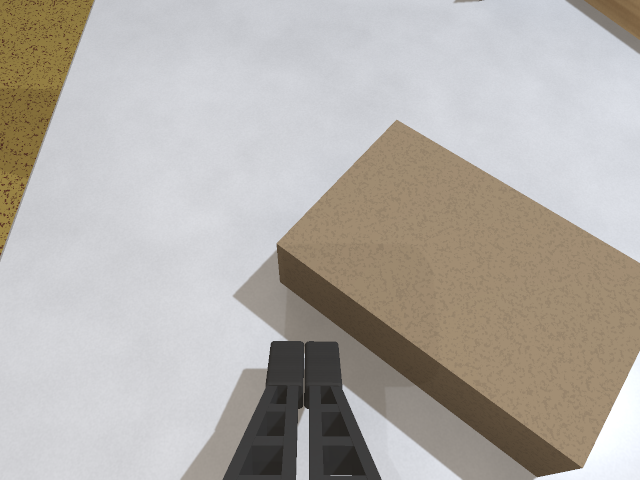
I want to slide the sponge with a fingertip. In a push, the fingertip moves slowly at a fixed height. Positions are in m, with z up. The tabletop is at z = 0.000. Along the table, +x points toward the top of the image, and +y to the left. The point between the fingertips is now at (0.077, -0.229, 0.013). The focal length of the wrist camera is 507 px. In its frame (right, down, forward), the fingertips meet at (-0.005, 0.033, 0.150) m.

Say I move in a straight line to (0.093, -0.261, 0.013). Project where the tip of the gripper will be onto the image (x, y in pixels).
(406, 305)

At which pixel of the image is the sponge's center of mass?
(460, 282)

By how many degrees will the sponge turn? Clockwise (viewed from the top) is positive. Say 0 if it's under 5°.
0
